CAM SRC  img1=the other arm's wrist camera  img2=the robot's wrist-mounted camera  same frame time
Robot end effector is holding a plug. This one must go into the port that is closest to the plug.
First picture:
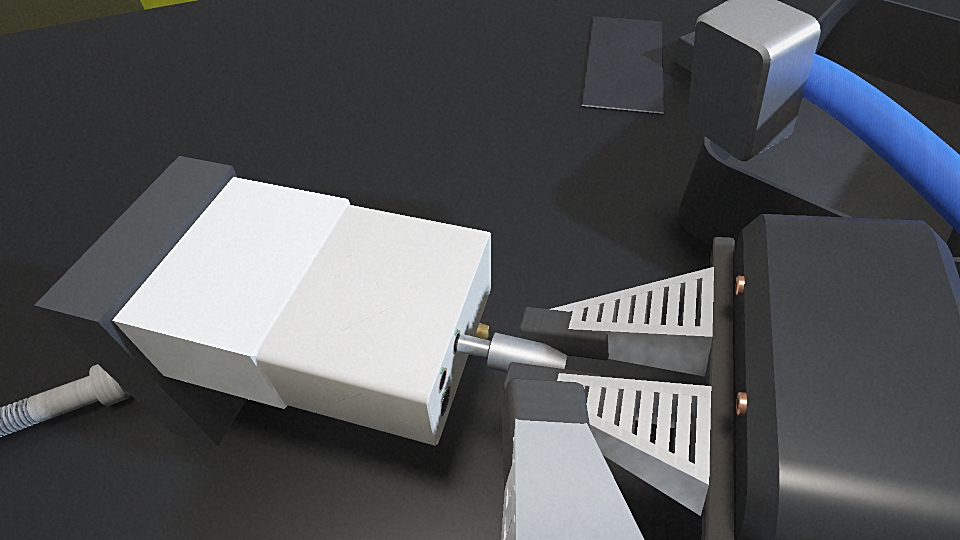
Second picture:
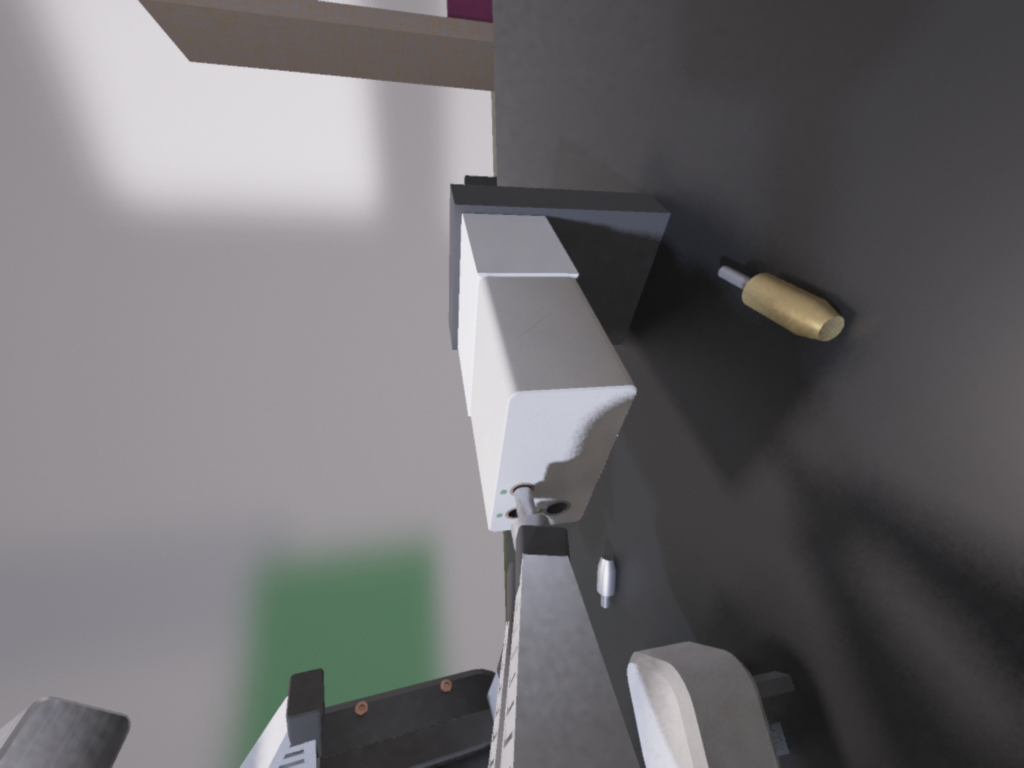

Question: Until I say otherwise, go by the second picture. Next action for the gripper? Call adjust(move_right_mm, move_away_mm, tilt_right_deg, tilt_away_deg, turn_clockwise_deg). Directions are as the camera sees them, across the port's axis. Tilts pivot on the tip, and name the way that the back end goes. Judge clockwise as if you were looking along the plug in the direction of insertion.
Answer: adjust(0.0, 0.0, 0, 0, 0)
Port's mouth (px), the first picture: (456, 342)
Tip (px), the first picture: (457, 342)
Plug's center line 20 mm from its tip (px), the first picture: (521, 357)
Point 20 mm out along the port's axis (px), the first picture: (520, 357)
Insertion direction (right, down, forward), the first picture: [-0.96, -0.20, 0.19]
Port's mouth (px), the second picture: (522, 489)
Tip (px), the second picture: (522, 490)
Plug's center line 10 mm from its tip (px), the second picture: (529, 521)
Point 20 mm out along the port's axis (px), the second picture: (537, 555)
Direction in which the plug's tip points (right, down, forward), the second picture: [-0.18, -0.69, 0.70]
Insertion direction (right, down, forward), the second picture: [-0.18, -0.69, 0.70]
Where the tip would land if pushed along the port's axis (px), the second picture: (522, 489)
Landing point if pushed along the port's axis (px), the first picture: (456, 342)
